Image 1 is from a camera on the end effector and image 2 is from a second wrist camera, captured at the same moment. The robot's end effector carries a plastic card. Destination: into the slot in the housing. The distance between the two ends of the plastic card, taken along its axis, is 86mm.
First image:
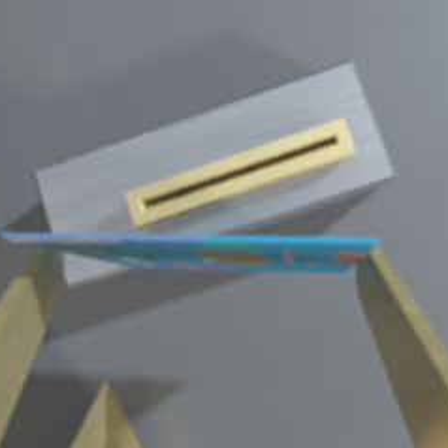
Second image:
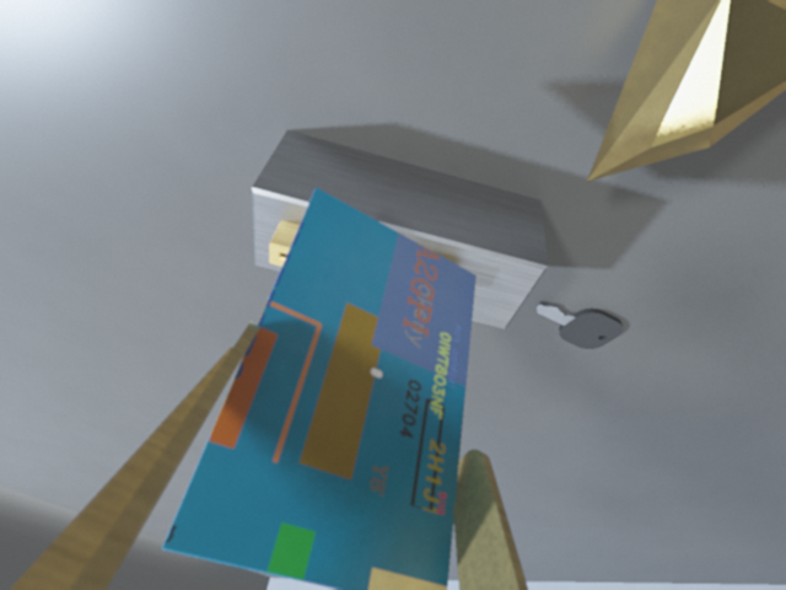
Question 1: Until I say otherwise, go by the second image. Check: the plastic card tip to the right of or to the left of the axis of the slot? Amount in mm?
8.1 mm right

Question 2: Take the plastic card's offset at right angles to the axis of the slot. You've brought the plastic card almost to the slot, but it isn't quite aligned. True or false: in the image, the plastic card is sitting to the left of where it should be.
False

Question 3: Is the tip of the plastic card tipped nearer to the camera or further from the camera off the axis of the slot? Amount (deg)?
6 deg nearer

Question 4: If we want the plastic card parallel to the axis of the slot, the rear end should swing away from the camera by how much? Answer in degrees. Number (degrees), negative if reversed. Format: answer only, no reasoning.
-6

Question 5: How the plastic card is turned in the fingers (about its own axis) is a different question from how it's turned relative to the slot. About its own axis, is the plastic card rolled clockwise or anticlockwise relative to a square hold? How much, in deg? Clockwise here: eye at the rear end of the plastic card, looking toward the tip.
0 deg

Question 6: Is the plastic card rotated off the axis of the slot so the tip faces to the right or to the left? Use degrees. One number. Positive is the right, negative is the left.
0

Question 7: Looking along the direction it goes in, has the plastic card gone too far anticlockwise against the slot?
No

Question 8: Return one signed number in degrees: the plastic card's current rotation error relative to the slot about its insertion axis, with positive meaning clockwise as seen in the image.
19

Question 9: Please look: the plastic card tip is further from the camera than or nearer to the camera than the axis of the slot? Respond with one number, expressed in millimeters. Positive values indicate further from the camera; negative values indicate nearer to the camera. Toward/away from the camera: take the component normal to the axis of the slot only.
-24.3

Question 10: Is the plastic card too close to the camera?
Yes.
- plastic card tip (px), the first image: (238, 269)
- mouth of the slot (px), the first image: (238, 172)
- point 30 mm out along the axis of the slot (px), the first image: (228, 160)
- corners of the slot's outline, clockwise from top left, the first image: (141, 201), (334, 135), (337, 143), (144, 209)
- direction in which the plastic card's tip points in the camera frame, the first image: [0.15, 0.22, 0.96]
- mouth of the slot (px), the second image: (363, 277)
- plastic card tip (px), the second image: (401, 234)
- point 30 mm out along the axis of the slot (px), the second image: (342, 351)
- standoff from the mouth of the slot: 2.6 mm
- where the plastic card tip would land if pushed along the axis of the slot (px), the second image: (402, 228)
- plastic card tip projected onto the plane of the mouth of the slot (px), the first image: (239, 268)
